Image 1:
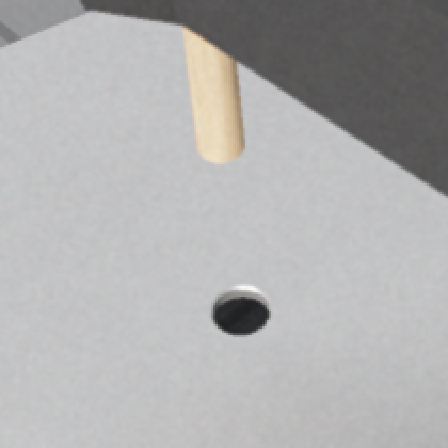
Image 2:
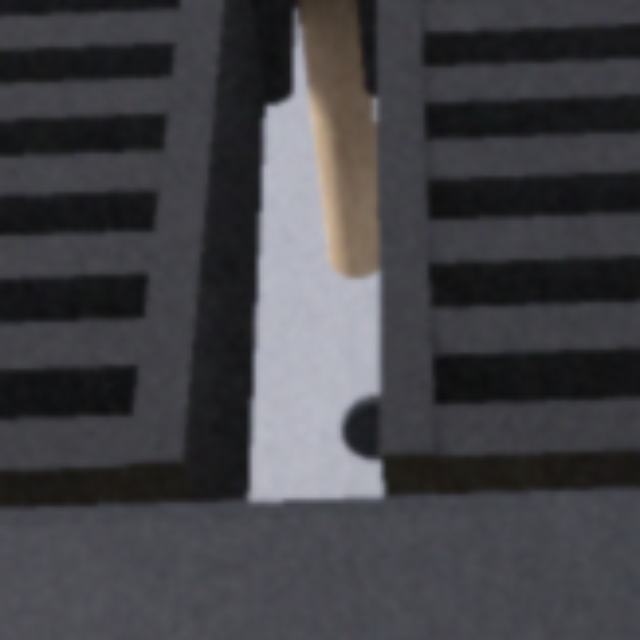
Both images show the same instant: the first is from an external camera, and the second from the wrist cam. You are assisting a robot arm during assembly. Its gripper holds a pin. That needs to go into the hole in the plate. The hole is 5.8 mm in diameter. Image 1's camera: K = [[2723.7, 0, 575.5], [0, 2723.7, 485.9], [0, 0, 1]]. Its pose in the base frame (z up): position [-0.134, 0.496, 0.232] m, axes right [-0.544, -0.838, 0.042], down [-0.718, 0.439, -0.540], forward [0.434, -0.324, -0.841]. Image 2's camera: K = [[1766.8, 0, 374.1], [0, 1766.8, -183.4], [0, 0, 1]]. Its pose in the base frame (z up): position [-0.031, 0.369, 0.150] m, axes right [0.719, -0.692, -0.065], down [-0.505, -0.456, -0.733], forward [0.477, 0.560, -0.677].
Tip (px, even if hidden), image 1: [221, 148]
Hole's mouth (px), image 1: [241, 310]
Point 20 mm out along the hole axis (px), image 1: [228, 183]
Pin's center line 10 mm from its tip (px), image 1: [213, 75]
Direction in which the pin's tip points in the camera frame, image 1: [-0.03, 0.55, 0.83]
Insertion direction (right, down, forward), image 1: [-0.04, 0.54, 0.84]
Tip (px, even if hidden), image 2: [358, 257]
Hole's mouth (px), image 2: [376, 426]
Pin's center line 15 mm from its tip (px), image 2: [345, 134]
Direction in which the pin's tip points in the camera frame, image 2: [0.05, 0.74, 0.67]
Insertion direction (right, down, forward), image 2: [0.06, 0.73, 0.68]
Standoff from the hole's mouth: 24.7 mm
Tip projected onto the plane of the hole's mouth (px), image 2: [379, 422]
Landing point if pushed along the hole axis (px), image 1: [238, 308]

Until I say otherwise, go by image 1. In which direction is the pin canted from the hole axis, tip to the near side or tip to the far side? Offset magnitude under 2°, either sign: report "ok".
ok

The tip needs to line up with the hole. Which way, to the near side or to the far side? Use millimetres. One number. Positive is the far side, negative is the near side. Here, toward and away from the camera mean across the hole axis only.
-0.4

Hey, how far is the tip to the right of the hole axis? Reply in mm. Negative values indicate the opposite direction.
-0.2

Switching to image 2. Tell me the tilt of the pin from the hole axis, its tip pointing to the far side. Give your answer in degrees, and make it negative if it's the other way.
0
